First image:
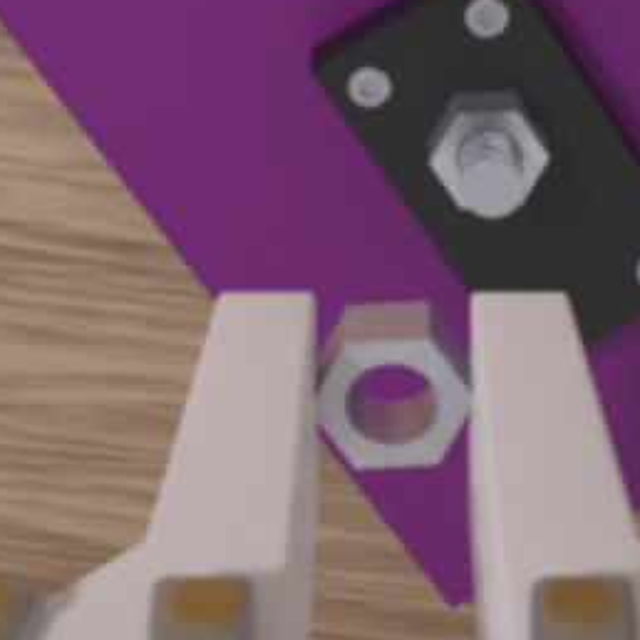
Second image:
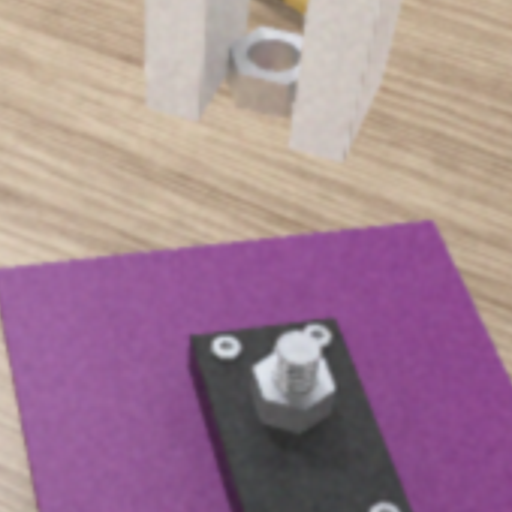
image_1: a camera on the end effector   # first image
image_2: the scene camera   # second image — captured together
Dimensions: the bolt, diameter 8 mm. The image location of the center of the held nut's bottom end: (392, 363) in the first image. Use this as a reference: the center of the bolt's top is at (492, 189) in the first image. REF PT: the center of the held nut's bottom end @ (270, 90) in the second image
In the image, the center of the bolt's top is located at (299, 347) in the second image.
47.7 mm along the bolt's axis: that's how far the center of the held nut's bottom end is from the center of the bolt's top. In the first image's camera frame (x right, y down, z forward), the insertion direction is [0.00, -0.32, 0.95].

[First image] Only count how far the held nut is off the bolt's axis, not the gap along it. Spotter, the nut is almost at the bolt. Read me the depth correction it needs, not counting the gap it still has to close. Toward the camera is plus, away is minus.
-6.7 mm
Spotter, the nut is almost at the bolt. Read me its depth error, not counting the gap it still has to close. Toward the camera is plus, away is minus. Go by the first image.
+6.7 mm
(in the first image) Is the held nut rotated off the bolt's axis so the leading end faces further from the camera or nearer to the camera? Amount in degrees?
0°
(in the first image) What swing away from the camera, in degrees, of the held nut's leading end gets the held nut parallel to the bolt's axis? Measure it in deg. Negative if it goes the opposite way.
0
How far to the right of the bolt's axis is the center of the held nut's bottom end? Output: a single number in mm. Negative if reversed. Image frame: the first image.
-11.6
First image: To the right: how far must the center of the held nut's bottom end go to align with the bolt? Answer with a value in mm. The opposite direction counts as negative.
11.6
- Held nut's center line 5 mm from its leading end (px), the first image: (392, 393)
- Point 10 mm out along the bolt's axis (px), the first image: (497, 228)
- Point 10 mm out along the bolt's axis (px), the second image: (305, 306)
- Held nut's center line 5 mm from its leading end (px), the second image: (273, 64)
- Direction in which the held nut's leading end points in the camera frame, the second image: [-0.07, 0.71, 0.70]
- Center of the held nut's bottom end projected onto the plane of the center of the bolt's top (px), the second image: (244, 304)
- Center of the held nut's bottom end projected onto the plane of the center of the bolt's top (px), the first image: (392, 144)
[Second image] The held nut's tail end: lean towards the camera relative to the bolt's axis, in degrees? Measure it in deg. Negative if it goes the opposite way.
0
